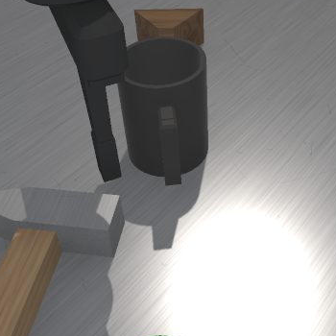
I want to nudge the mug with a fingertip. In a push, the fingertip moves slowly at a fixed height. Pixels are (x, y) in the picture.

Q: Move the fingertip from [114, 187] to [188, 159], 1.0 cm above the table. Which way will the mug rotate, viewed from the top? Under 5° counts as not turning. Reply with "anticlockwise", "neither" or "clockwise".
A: anticlockwise
